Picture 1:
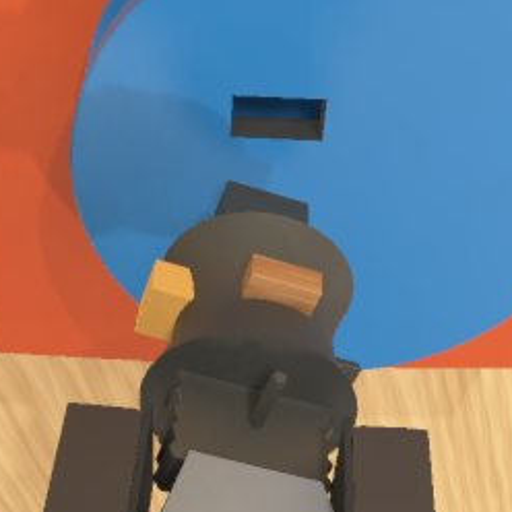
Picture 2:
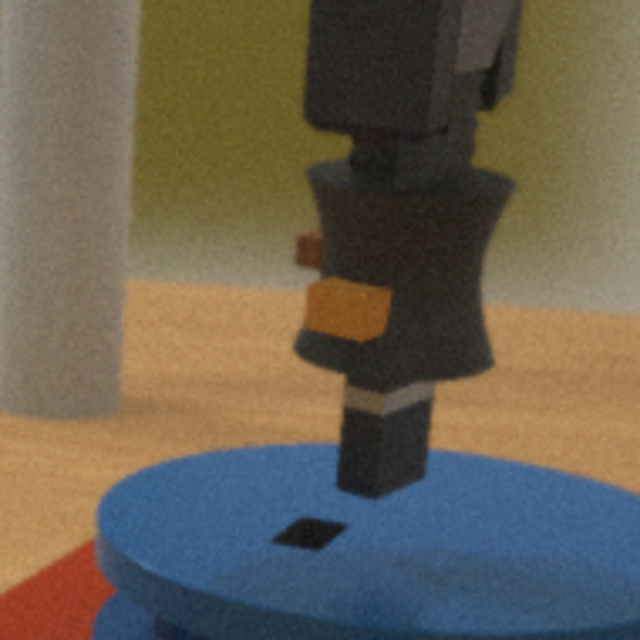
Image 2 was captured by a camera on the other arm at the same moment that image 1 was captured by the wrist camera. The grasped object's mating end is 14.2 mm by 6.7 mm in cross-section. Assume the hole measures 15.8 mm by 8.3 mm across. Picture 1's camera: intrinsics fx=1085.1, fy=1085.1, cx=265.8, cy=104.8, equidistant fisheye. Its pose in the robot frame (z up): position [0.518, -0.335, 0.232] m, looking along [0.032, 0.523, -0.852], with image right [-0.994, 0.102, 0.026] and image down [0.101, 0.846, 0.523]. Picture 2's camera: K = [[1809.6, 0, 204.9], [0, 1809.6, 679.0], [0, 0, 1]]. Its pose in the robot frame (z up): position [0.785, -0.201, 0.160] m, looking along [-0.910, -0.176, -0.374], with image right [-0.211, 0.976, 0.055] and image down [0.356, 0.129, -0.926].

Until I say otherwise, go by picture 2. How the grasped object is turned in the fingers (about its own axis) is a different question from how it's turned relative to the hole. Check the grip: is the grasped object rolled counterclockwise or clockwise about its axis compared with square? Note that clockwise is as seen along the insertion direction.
Clockwise

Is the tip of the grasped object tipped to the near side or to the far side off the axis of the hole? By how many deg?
Far side, 4 degrees

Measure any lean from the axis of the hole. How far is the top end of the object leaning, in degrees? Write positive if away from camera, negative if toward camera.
-4°

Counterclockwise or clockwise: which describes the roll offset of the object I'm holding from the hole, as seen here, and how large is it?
Clockwise, 15°.

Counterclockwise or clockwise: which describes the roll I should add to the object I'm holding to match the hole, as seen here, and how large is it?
Counterclockwise, 15°.

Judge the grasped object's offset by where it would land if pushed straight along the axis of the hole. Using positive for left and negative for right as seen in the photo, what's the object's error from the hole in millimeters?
-9.9 mm

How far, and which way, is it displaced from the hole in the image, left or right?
9.9 mm right

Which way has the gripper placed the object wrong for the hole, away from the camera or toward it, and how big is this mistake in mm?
Toward the camera, 5.3 mm.

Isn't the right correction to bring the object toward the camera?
No
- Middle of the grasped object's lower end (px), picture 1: (261,206)
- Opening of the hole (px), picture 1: (278,118)
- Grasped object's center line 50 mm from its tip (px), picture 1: (245,438)
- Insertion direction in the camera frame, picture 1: [-0.03, -0.52, 0.85]
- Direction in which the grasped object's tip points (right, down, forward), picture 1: [0.04, -0.54, 0.84]
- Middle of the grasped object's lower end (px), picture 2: (380,484)
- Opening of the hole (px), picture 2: (310,533)
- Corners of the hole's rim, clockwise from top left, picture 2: (266,542), (301,516), (351,524), (319,551)
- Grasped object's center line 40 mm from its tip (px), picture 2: (407,210)
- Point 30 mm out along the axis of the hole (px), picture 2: (325,338)
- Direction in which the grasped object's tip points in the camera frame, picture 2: [-0.05, 0.90, 0.44]
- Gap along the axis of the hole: 10.0 mm
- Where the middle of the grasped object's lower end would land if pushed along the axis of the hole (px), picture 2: (374,549)
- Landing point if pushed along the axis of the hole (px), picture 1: (260,171)
